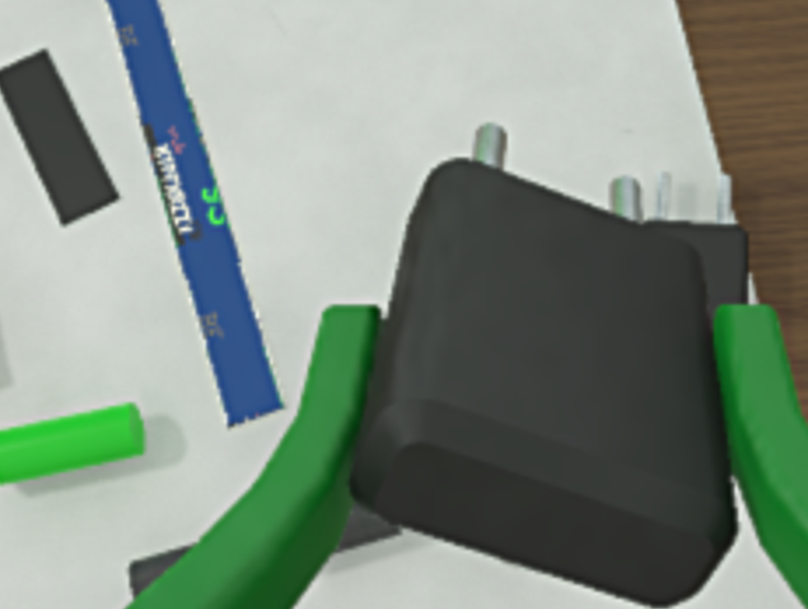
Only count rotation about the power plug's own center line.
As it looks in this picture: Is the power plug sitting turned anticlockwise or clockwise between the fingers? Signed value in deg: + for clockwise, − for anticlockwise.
23
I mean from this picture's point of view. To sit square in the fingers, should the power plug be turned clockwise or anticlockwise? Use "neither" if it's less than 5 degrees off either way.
anticlockwise
